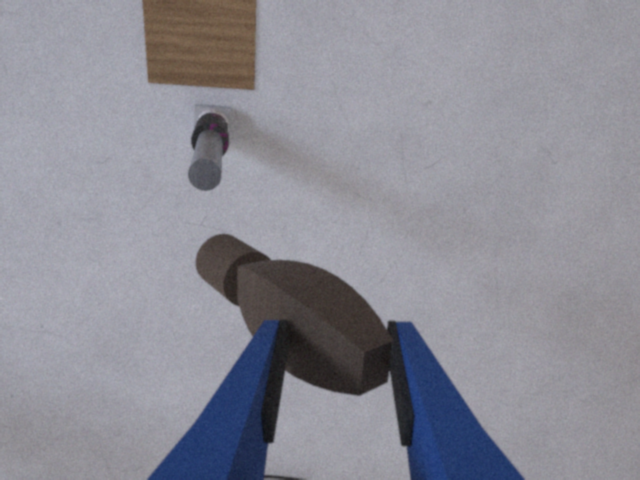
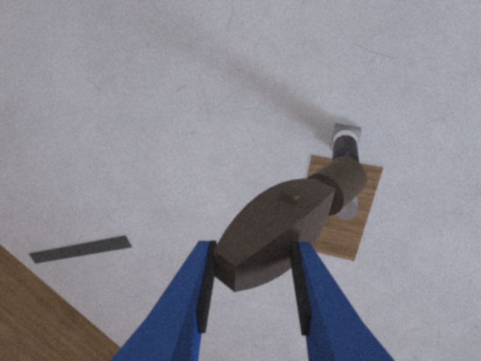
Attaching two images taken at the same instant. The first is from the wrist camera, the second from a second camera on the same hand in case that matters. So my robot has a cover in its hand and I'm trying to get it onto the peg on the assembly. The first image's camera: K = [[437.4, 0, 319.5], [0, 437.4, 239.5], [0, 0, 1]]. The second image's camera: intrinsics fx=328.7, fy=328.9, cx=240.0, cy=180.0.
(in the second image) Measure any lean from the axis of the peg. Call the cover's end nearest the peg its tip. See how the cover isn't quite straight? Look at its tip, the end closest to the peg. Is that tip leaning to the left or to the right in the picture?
Right
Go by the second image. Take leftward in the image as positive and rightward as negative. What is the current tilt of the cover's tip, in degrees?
-27°
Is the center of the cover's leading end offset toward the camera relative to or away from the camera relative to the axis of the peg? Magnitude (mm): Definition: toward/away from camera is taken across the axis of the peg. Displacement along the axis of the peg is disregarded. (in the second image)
toward, 24.4 mm
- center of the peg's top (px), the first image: (204, 175)
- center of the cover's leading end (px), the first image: (220, 258)
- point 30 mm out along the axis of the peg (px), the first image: (200, 204)
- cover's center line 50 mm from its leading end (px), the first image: (311, 322)
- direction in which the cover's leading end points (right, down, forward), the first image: [-0.61, -0.28, 0.74]
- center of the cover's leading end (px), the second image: (347, 176)
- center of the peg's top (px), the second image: (345, 209)
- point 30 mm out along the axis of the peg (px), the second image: (346, 247)
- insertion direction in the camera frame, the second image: [0.27, -0.43, 0.86]
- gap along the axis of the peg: 14.3 mm
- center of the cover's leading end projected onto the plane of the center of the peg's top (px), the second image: (346, 162)
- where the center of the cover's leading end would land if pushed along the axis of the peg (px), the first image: (220, 241)
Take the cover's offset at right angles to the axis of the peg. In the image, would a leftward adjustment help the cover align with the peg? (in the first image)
Yes
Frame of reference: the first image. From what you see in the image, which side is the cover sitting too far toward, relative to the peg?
The right
